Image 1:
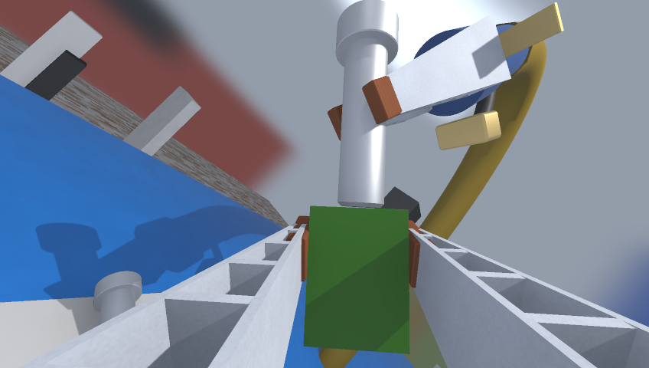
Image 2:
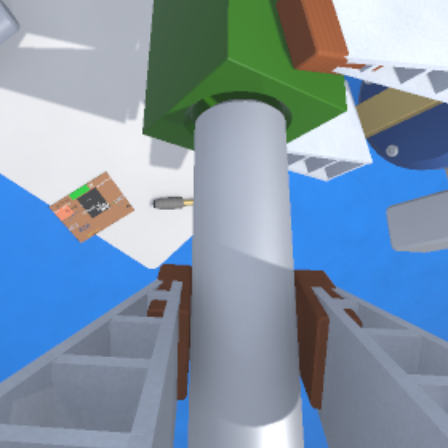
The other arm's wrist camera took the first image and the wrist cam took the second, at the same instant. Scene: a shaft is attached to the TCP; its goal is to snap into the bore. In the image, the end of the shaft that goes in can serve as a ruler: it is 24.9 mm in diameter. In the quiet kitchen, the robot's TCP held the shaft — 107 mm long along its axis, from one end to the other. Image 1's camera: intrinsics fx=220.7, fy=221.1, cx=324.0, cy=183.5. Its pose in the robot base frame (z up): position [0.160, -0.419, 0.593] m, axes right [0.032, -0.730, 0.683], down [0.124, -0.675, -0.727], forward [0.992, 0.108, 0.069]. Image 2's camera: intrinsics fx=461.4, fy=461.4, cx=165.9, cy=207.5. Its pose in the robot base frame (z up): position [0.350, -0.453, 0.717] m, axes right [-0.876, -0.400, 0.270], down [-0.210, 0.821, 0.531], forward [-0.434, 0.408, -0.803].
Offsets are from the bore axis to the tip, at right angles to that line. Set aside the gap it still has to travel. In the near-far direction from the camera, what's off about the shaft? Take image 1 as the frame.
It's too far from the camera.

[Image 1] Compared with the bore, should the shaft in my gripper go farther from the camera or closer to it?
It should go closer to the camera.
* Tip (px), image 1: (360, 206)
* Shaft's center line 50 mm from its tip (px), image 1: (363, 118)
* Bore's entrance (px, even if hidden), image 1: (355, 208)

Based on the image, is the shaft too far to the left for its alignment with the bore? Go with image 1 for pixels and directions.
No

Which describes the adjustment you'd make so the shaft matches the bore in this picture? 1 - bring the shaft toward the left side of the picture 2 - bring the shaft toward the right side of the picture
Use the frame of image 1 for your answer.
1
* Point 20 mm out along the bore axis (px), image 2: (236, 186)
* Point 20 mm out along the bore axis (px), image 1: (356, 171)

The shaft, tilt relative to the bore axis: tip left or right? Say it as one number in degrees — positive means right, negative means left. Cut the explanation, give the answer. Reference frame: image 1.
-1
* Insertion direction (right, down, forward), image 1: [-0.04, 0.99, -0.12]
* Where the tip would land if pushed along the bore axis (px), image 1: (360, 208)
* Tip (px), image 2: (239, 120)
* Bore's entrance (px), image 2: (236, 122)
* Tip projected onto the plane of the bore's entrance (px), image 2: (239, 117)
